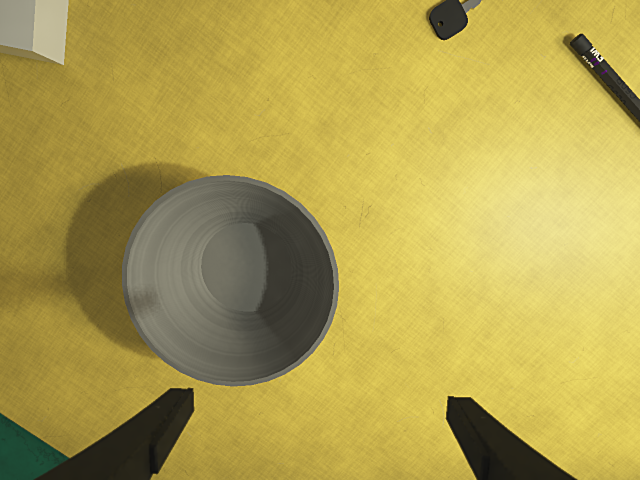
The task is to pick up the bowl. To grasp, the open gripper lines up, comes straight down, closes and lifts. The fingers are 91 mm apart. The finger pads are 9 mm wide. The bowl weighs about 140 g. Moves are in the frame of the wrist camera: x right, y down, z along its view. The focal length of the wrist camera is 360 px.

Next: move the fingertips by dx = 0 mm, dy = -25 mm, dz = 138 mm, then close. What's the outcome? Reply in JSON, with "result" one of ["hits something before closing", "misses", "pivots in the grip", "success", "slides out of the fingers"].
{"result": "pivots in the grip"}

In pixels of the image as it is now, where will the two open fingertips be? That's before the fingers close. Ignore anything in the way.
[259, 283] and [381, 287]
